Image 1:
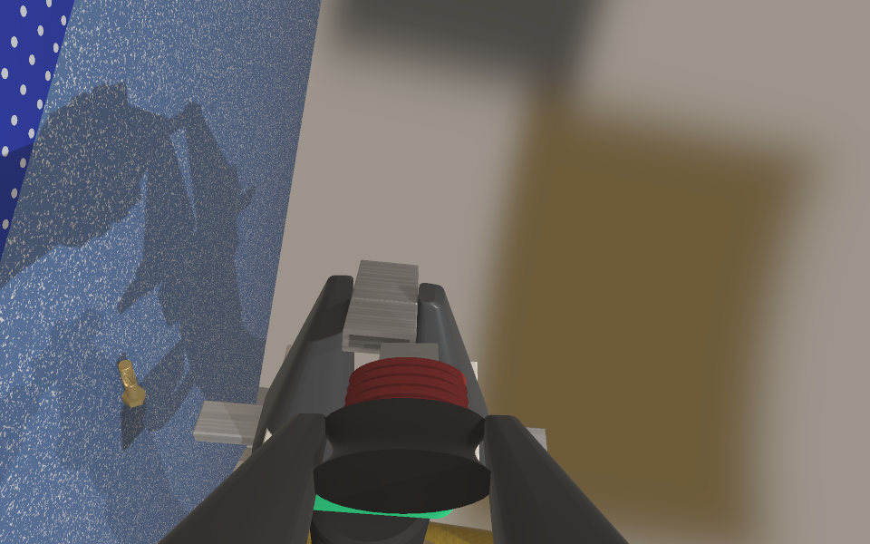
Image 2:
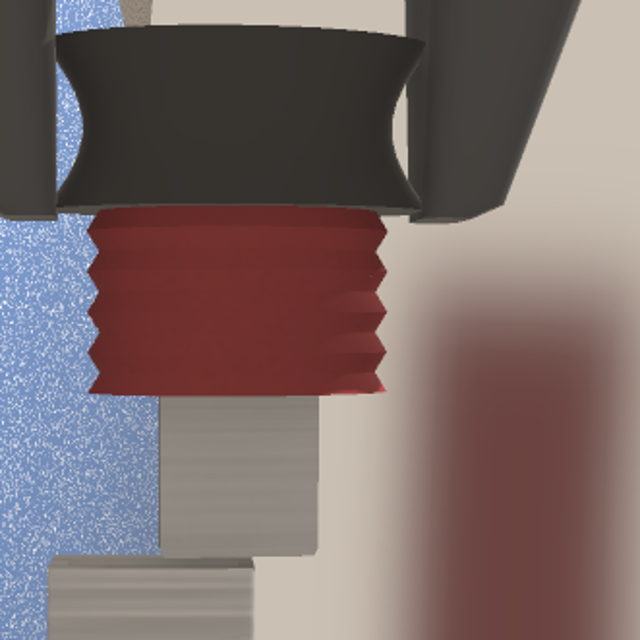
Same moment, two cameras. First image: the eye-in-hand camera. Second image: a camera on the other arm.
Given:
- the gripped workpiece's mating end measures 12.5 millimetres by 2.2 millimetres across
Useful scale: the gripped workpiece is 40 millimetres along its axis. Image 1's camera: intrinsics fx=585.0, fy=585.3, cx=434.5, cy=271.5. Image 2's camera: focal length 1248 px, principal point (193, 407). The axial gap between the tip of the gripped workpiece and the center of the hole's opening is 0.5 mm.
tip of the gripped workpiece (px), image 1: (409, 346)
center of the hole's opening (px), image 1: (378, 343)
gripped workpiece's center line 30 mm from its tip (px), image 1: (404, 440)
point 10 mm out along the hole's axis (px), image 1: (375, 369)
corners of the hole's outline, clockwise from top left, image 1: (348, 334), (409, 339), (408, 351), (348, 346)
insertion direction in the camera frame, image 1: [-0.01, -0.43, 0.90]
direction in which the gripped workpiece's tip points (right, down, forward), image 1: [-0.01, -0.43, 0.90]
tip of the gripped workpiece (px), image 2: (237, 554)
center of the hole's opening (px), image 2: (151, 561)
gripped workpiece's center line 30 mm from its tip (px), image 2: (238, 172)
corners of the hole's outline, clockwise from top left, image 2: (69, 557), (235, 557), (237, 565), (65, 565)
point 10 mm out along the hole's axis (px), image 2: (151, 435)
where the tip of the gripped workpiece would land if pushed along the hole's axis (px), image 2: (237, 561)
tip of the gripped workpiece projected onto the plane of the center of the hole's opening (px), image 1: (409, 345)
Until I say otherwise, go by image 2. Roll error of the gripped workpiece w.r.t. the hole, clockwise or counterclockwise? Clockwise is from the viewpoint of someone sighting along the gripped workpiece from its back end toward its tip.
counterclockwise
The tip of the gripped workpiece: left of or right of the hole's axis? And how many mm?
right, 6.8 mm
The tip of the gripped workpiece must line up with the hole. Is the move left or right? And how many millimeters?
left, 6.8 mm
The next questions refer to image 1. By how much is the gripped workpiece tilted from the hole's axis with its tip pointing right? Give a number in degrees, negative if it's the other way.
0.0
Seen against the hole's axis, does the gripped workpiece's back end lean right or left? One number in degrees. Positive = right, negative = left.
0.0
